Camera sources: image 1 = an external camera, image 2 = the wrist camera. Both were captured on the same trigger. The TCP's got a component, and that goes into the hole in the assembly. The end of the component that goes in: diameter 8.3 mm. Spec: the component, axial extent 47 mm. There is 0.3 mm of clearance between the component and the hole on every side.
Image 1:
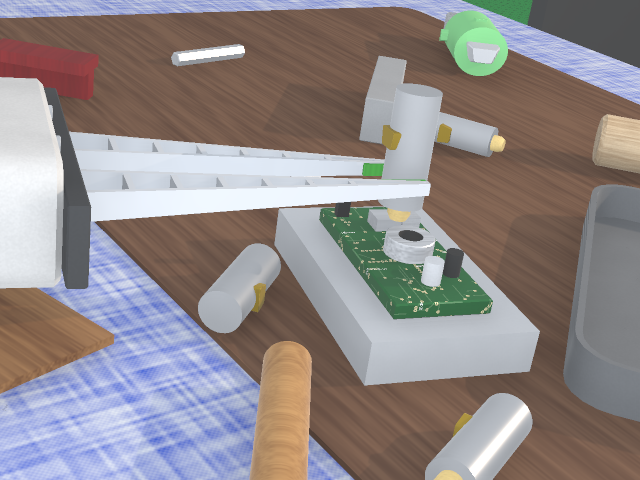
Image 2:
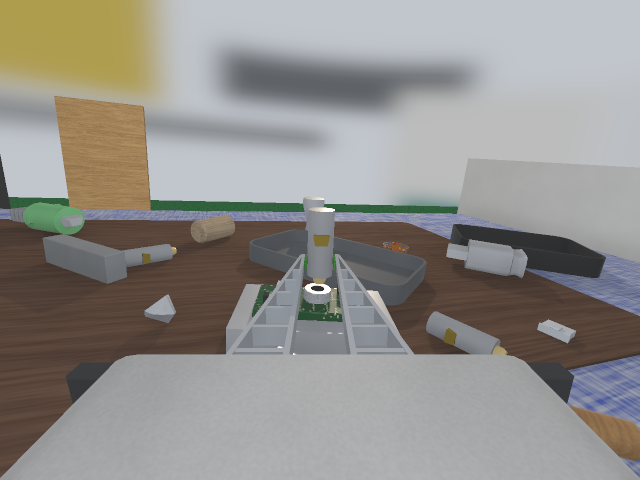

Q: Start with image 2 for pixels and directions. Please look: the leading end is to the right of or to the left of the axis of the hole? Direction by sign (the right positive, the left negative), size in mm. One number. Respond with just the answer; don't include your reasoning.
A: 0.5
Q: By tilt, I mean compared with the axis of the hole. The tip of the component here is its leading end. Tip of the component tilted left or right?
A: Right
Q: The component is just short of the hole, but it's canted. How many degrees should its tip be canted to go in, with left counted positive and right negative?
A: +3°
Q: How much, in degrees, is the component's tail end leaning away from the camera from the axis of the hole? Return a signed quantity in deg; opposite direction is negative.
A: 0
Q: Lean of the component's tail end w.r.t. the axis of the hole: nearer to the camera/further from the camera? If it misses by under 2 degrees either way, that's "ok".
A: ok
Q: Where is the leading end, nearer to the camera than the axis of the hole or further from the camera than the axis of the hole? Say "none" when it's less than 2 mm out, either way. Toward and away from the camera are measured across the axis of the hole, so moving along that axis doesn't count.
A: nearer
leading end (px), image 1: (397, 218)
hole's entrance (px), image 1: (410, 235)
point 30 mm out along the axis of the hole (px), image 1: (425, 158)
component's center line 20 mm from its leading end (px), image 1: (406, 165)
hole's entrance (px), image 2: (317, 288)
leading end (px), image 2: (319, 282)
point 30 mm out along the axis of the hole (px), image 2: (321, 245)
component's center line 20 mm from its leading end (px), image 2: (320, 252)
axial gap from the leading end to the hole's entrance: 7.0 mm
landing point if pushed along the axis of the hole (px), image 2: (318, 292)
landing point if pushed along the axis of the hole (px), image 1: (394, 236)
